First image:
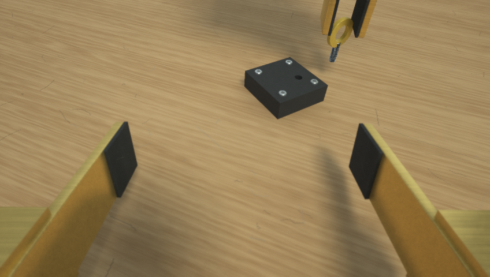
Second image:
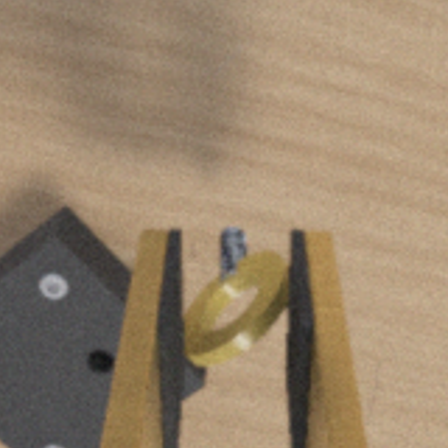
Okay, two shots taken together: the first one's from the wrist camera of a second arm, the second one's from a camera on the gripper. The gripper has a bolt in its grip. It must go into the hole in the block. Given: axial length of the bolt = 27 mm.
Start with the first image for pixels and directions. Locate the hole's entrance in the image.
(298, 77)
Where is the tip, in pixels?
(331, 60)
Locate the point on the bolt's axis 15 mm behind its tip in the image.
(338, 38)
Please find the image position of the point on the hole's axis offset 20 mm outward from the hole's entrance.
(305, 44)
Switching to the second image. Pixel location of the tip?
(233, 237)
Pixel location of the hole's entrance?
(100, 361)
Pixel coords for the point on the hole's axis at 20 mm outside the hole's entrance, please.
(84, 444)
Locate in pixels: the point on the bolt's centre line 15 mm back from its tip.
(235, 293)
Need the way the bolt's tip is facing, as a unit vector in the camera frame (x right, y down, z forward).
[-0.02, -0.52, 0.85]
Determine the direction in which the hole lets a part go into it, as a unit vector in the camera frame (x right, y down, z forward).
[-0.01, -0.49, 0.87]
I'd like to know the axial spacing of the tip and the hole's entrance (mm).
0.2
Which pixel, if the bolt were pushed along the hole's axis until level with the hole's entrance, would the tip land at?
(233, 236)
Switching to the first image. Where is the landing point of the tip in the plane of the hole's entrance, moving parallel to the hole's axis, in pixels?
(331, 61)
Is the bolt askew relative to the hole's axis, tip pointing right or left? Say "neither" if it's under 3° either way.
neither
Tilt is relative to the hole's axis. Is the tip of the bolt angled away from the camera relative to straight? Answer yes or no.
yes
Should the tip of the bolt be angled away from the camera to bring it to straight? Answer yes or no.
no
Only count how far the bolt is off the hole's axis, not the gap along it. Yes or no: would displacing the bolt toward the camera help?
Yes
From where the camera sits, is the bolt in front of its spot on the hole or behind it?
behind
